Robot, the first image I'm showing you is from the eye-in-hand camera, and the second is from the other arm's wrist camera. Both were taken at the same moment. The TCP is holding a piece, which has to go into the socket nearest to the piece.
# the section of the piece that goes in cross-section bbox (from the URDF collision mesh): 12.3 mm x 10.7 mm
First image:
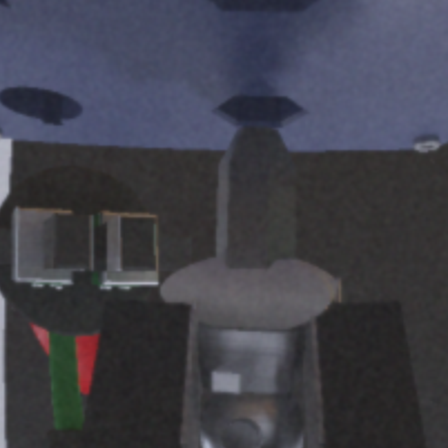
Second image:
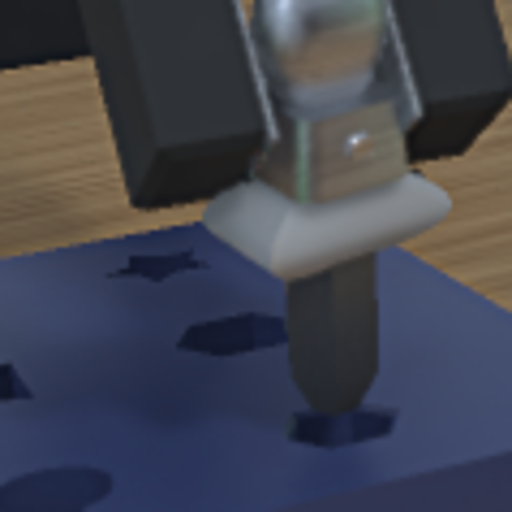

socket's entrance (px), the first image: (259, 112)
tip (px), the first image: (257, 129)
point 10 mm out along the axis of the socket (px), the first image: (259, 172)
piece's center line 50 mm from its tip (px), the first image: (251, 441)
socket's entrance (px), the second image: (340, 423)
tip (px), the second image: (335, 402)
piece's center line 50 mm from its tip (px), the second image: (318, 8)
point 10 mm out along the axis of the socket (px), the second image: (332, 347)
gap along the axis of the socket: 3 mm
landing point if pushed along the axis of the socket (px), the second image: (337, 424)
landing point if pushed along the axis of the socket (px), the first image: (257, 112)

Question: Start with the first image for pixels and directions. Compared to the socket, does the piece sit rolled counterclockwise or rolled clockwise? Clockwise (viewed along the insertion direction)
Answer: counterclockwise

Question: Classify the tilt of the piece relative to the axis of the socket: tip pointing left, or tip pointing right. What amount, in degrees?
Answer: right, 1°

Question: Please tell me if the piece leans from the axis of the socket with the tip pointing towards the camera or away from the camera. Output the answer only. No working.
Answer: towards

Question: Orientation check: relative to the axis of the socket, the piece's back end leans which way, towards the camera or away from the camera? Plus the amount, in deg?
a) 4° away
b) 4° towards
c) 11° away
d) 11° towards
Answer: c

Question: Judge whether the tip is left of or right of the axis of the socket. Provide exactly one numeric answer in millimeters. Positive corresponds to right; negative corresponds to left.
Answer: 0

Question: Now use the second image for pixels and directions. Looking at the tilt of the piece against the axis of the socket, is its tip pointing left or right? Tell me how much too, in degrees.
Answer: left, 3°

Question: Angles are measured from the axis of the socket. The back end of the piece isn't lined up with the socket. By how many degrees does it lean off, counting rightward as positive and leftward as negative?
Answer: +3°
